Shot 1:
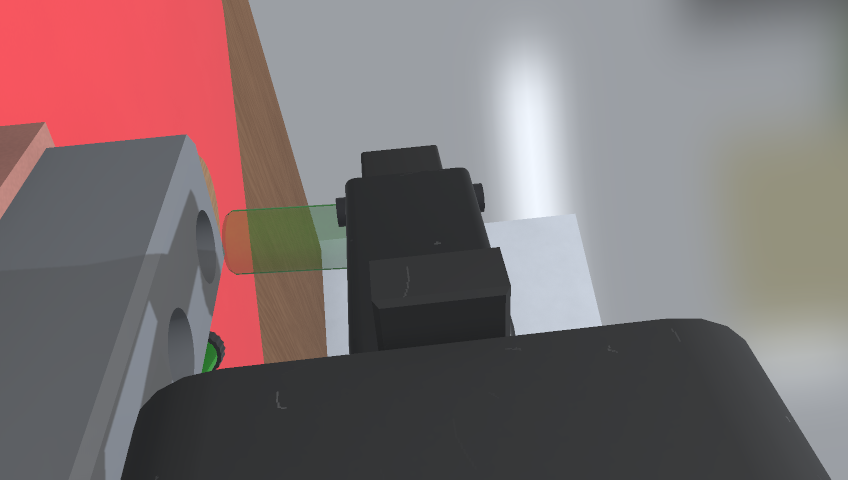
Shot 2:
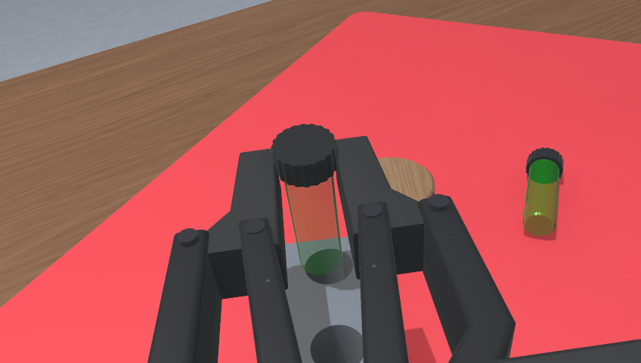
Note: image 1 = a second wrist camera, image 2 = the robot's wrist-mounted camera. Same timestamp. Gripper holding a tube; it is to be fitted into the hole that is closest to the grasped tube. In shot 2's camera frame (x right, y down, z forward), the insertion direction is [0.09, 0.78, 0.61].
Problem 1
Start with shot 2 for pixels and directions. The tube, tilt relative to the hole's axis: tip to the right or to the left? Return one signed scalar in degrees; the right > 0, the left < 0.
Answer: 0.8

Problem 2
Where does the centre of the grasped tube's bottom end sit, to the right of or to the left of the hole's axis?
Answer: Left

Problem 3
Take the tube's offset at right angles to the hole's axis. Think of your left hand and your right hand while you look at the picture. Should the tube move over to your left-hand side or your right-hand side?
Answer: It should move over to the right-hand side.

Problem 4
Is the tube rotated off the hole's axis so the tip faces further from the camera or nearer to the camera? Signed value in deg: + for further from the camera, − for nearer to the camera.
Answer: 5.8

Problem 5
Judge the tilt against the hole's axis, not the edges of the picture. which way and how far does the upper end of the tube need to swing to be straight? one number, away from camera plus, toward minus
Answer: +5.8°

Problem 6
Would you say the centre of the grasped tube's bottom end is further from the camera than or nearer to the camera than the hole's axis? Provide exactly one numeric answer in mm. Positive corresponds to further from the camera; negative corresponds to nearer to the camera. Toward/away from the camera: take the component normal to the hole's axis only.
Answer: -2
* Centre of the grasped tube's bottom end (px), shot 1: [231, 242]
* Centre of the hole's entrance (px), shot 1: [206, 246]
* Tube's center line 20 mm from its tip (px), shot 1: [324, 237]
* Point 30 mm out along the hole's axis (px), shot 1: [345, 232]
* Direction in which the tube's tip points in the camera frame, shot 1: [-1.00, 0.06, 0.04]
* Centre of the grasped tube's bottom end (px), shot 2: [321, 259]
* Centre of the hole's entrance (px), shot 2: [328, 265]
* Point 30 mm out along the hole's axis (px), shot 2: [320, 196]
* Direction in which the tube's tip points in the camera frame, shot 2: [0.10, 0.72, 0.69]
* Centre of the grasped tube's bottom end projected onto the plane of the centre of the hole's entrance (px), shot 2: [323, 272]
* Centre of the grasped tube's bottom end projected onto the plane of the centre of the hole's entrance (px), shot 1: [202, 245]

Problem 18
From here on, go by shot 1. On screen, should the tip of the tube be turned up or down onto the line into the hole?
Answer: down

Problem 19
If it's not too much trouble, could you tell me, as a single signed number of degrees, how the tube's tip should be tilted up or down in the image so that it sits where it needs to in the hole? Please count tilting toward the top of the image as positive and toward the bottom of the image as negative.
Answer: -2.7°

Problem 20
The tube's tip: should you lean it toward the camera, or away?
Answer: toward

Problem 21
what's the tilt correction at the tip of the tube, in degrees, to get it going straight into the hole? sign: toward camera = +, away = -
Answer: +5.2°
